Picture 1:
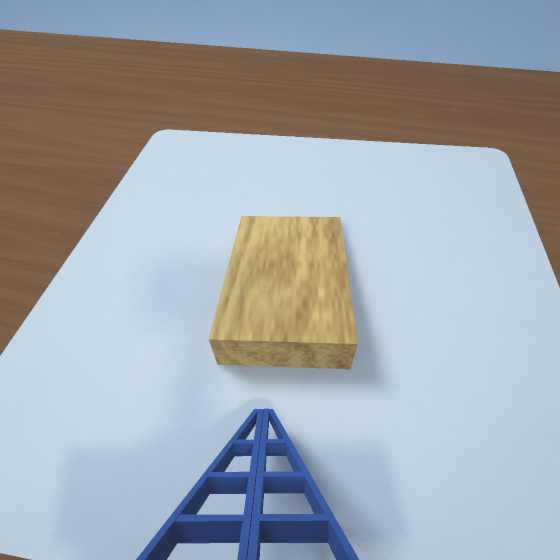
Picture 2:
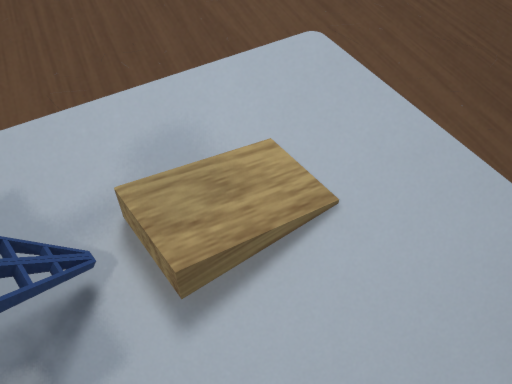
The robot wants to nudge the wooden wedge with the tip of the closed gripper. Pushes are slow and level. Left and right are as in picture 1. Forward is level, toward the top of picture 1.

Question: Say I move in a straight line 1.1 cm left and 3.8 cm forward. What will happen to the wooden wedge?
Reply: It slides, and turns clockwise by about 10° (seen from above).

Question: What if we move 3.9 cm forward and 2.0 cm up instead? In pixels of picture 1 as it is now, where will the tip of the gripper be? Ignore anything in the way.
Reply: (263, 296)

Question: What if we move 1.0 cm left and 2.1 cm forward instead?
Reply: (240, 361)
